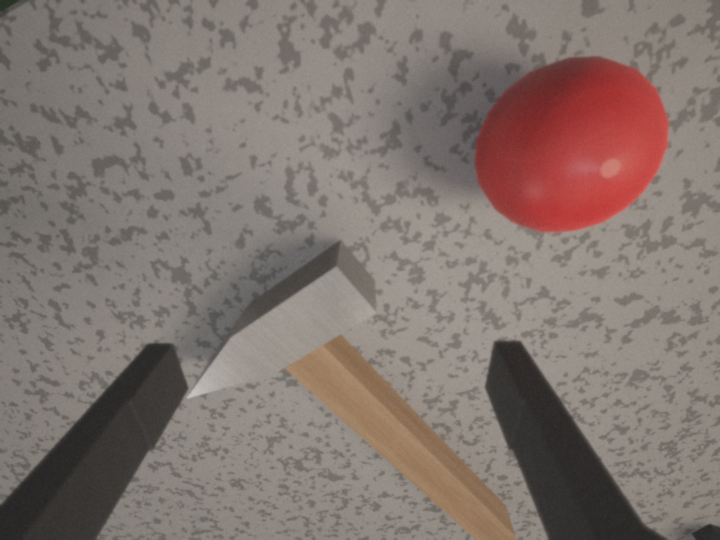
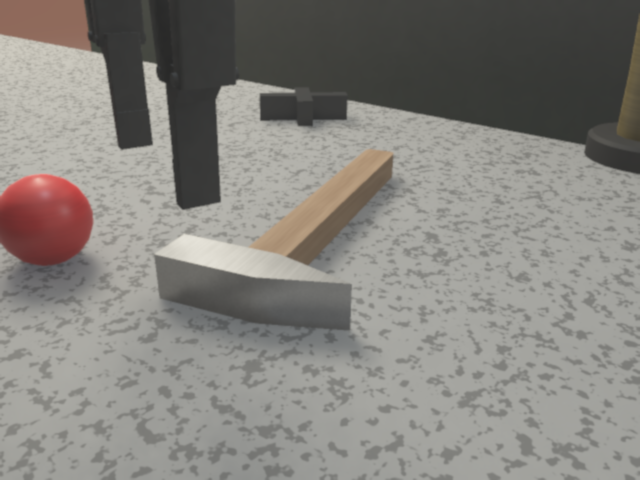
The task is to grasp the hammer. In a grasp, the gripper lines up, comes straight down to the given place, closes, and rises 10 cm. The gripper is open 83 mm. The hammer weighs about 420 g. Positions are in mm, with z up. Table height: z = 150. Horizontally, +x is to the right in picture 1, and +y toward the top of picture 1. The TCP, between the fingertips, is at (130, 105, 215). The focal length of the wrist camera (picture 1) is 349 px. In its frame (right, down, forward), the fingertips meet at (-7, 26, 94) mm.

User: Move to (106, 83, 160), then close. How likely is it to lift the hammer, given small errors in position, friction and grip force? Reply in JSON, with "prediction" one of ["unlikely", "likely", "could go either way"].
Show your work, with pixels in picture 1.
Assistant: Open fingertips: (196, 316) and (384, 315)
Their height above the table: 10 mm
Way in: clear.
The fingers overlap it by 15 mm from their tips.
Width at the pads: 57 mm
Once gripped, the pads press on it about 35° from head-on.
Weight: about 420 g
Center of mass: (306, 340), 12 mm horizontally from the middle of where it's gripped
The pads can hold that.
Answer: {"prediction": "likely"}
